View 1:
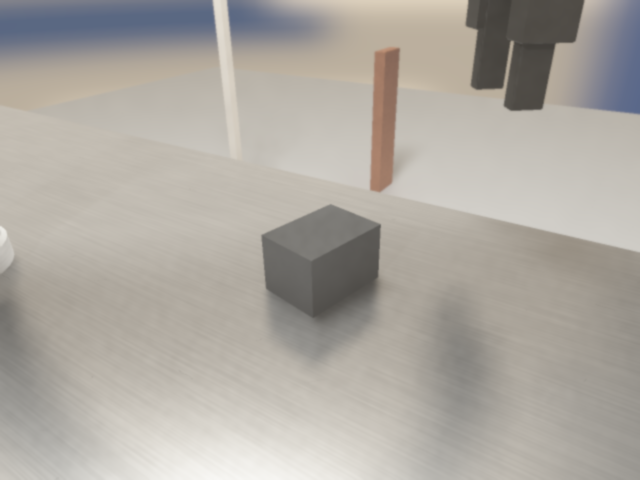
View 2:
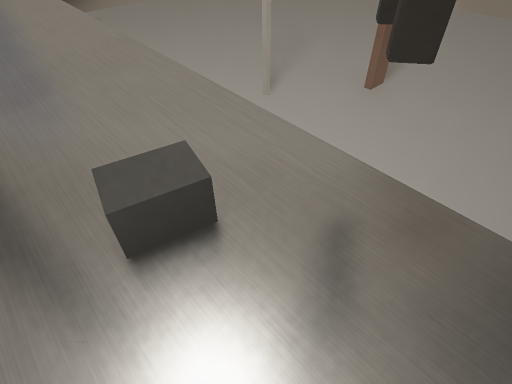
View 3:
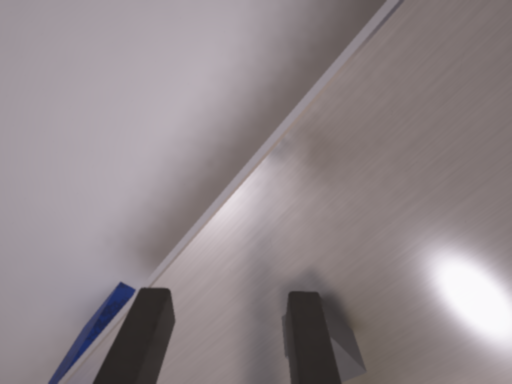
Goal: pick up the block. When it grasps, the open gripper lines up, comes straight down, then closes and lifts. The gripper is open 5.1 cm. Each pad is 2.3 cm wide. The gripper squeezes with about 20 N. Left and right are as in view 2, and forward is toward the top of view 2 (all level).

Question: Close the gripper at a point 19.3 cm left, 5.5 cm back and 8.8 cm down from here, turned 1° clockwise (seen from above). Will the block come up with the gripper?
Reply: No.
